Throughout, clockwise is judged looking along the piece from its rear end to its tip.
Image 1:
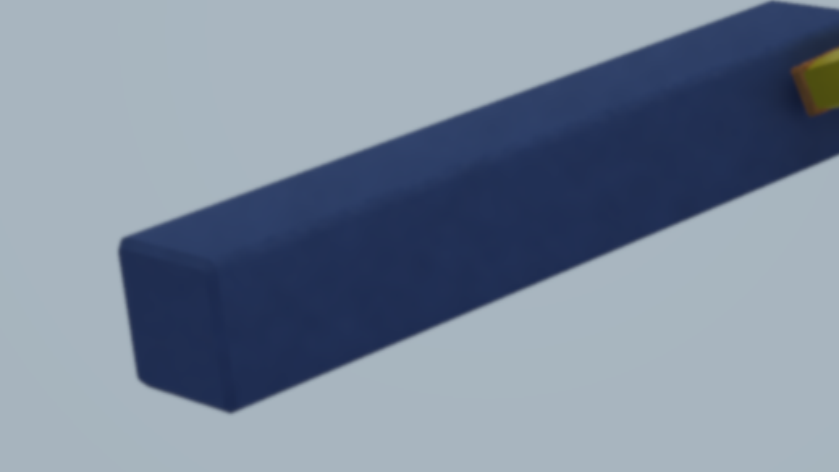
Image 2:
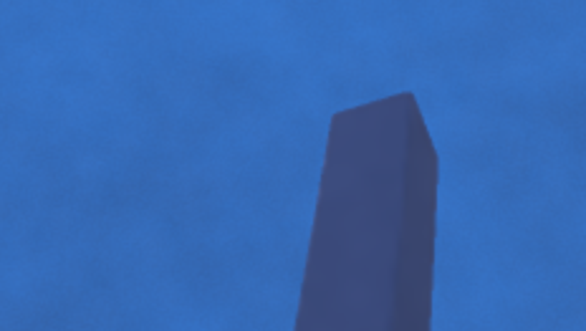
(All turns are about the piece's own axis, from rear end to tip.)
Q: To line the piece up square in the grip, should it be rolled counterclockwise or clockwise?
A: clockwise
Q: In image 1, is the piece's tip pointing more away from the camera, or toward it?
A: toward
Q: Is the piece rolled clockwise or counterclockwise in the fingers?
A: counterclockwise
